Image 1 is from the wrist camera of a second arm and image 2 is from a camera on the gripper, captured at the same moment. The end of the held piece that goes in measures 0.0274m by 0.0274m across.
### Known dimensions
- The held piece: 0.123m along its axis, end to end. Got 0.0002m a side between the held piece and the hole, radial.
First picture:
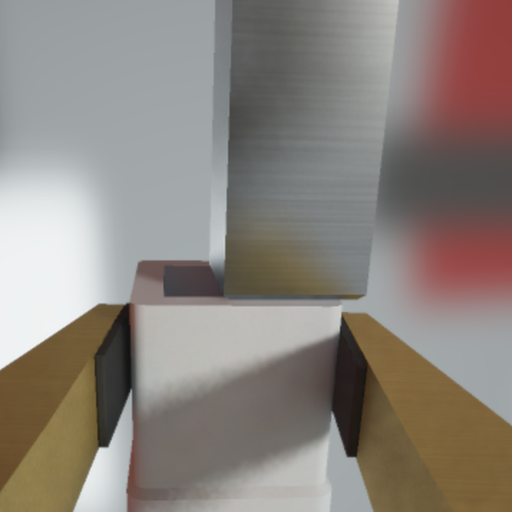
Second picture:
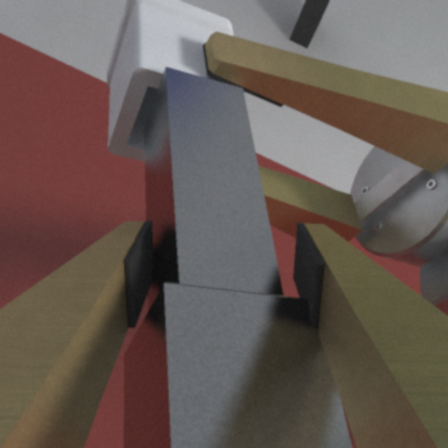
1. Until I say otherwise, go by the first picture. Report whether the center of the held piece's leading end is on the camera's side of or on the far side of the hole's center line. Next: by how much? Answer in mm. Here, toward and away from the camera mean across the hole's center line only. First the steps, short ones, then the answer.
The first picture: tip at x=281, y=283, hole at x=229, y=280
The second picture: tip at x=191, y=107, hole at x=173, y=127
Let g be the gap along the axis, d the offset away from the first picture's camera, and s the offset to the right in the first picture
s ≈ 10.9 mm
In the first picture it looks -0.4 mm out along the axis: 0.97 g + 0.23 d - 0.01 s = -0.4
In the second picture it looks 7.0 mm across the axis (right is positive): -0.86 d + 0.51 s = 7.0
Solving: g = 0.1 mm, d = -1.7 mm
=> Camera's side, 1.7 mm
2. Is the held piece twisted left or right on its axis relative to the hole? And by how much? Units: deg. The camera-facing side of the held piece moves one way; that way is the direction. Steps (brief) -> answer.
Across its tip, its midline runs from x=221, y=283 to x=339, y=283
Matched to the hole, that would run from x=221, y=283 to x=340, y=284
So it's rolled about 2° right
=> Right, 2°
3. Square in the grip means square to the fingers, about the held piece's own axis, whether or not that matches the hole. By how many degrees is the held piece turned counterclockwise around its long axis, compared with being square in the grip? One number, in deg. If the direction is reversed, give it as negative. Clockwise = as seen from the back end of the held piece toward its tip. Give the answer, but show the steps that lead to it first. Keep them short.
Across its tip, its midline runs from x=221, y=283 to x=339, y=283
Square in the fingers, that would run from x=228, y=289 to x=329, y=278
So it's rolled about 22° clockwise
=> -22
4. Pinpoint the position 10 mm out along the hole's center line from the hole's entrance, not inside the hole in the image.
x=231, y=232
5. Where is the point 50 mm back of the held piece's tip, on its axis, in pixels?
x=297, y=12
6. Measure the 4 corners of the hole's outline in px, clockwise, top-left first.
x=164, y=265, x=283, y=267, x=307, y=298, x=162, y=296
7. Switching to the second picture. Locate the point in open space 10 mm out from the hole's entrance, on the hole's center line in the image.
x=174, y=146
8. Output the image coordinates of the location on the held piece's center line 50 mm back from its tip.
x=203, y=218
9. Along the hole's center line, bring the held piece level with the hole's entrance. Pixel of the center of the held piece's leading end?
x=191, y=107
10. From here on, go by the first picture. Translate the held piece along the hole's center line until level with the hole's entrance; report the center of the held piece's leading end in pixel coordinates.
x=281, y=284
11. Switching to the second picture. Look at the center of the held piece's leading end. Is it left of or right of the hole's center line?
Right
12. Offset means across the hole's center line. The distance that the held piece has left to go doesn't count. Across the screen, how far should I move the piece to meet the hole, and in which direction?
7.3 mm to the left
